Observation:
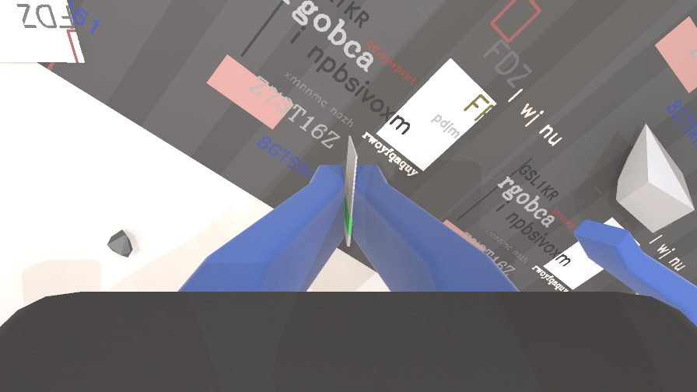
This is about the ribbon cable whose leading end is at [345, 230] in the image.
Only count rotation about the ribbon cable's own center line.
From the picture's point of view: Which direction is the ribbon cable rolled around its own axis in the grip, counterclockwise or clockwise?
counterclockwise
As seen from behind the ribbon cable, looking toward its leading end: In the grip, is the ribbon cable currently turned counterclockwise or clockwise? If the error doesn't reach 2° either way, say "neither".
counterclockwise
